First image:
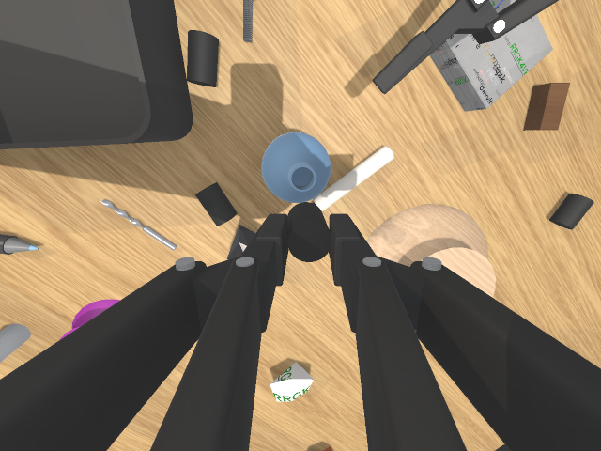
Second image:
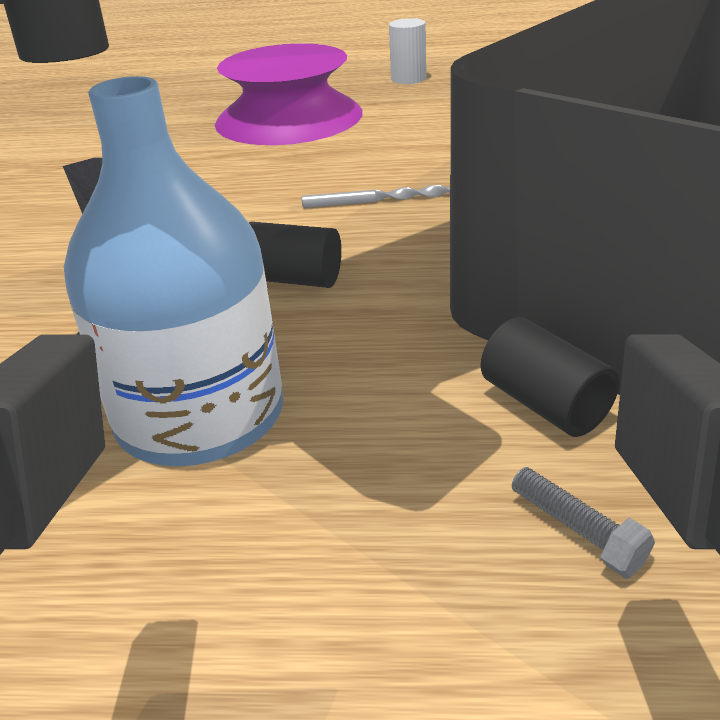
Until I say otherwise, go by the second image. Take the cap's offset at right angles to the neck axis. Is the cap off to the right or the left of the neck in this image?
The left
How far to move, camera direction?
17 mm toward the camera.
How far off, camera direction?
17 mm too far from the camera.
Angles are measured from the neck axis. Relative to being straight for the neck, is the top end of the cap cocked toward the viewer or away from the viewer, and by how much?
Away from the viewer, 3°
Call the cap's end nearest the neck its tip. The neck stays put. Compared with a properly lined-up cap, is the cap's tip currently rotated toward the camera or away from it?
The tip is rotated 3° toward the camera.
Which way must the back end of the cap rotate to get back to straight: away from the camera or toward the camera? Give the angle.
Toward the camera, 3°
